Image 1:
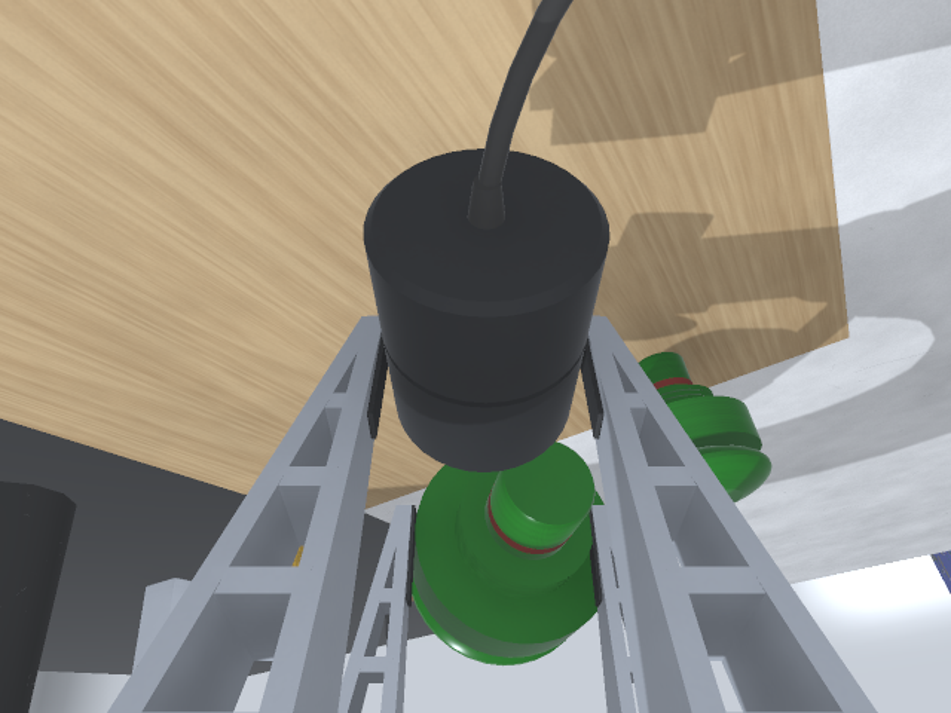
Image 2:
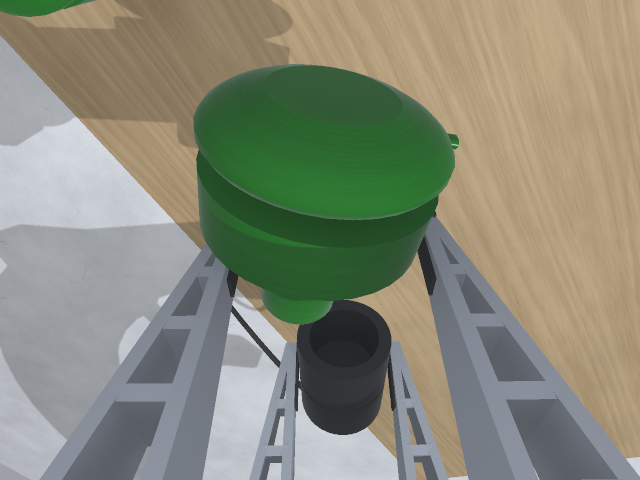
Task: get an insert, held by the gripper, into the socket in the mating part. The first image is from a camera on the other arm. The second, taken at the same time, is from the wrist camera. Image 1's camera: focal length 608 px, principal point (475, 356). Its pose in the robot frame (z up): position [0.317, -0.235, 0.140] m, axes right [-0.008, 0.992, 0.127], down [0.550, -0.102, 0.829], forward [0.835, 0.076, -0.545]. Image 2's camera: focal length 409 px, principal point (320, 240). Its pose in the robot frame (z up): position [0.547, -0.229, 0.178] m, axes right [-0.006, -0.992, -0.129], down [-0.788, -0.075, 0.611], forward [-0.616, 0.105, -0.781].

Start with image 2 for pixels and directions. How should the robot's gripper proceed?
Tilt the insert's back end 9.7° left, pivoting on its tip. Shift the insert 15.9 mm right and 5.2 mm to the far side. Then slide it straight in.
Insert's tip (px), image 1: (549, 480)
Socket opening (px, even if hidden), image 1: (483, 392)
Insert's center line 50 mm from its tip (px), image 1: (505, 553)
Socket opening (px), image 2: (343, 336)
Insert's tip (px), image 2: (297, 295)
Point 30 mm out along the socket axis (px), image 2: (346, 282)
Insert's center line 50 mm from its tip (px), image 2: (321, 161)
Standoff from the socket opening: 29.5 mm
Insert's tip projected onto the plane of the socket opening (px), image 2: (301, 348)
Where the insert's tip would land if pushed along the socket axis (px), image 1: (563, 414)
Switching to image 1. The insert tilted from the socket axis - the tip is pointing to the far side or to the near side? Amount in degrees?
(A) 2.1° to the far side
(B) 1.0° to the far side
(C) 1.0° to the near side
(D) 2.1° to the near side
A
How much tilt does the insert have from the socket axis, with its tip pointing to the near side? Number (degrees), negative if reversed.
-2.1
